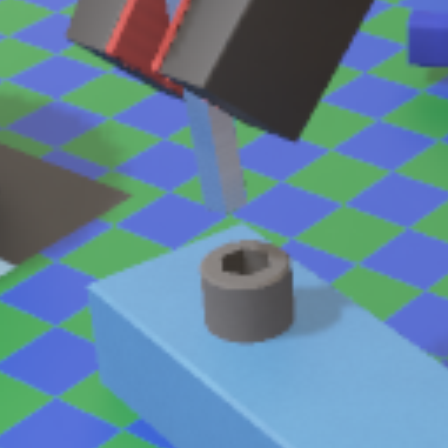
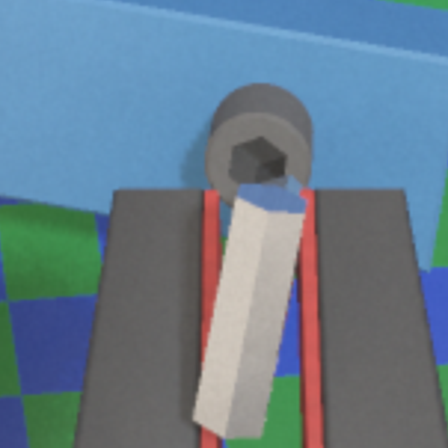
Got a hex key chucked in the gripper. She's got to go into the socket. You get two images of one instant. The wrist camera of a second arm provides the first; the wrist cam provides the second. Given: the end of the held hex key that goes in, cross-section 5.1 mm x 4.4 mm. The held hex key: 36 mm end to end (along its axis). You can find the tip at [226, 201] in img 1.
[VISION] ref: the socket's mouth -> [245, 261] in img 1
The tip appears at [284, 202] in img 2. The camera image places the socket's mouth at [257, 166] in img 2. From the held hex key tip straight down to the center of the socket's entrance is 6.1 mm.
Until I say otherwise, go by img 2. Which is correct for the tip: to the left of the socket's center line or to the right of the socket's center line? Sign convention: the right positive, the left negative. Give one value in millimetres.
3
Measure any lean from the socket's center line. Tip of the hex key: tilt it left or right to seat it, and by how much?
Left by 3.6°
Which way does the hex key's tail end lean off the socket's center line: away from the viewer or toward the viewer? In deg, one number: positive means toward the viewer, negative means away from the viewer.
7.2
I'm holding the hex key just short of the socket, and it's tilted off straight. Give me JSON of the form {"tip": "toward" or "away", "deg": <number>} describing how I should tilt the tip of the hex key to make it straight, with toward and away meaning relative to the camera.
{"tip": "toward", "deg": 7.2}
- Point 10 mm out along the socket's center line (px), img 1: [238, 178]
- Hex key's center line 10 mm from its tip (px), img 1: [212, 122]
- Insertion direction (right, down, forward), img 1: [0.03, 0.80, 0.60]
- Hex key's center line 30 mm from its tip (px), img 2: [243, 356]
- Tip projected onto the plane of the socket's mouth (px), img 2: [287, 170]
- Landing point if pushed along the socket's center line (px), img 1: [230, 252]
